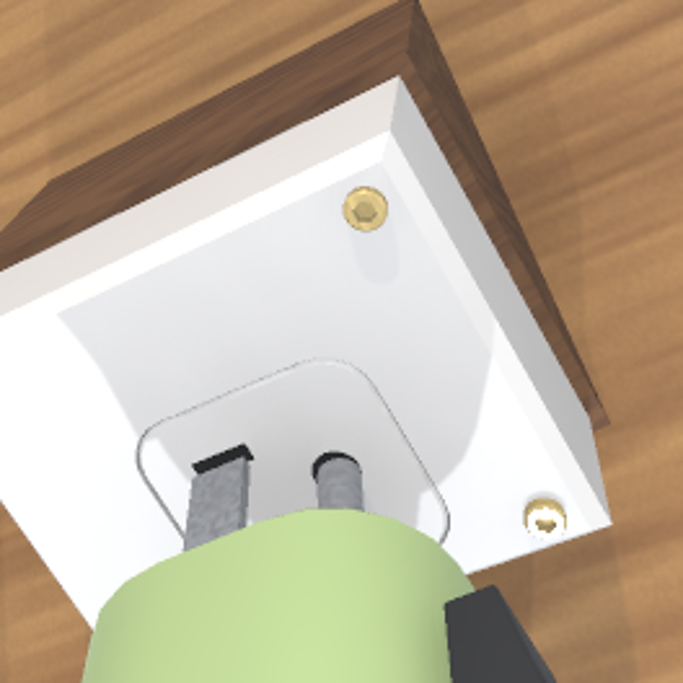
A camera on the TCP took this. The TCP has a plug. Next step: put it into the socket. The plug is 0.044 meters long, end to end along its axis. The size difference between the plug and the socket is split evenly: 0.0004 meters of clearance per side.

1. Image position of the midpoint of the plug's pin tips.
x=291, y=490
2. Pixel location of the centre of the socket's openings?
x=290, y=490
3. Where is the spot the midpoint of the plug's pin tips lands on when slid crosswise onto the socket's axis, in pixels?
x=289, y=497
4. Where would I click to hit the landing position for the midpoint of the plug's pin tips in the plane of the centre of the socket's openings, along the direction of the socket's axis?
x=292, y=483
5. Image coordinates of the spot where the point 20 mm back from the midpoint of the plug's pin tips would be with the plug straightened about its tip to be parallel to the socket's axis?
x=256, y=646
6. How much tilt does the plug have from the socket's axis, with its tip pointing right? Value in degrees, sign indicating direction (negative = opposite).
-9
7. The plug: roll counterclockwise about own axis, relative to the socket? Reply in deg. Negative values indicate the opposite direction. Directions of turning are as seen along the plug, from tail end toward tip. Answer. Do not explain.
-2
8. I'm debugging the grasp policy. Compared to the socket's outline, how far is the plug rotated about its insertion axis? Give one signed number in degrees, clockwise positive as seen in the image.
2°
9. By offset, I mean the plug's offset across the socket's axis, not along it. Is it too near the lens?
Yes
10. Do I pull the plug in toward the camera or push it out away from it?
Push it out away from the camera, 1.0 mm.
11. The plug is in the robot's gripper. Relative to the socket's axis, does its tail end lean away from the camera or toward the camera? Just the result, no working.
away
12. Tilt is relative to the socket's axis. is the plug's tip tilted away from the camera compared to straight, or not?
no
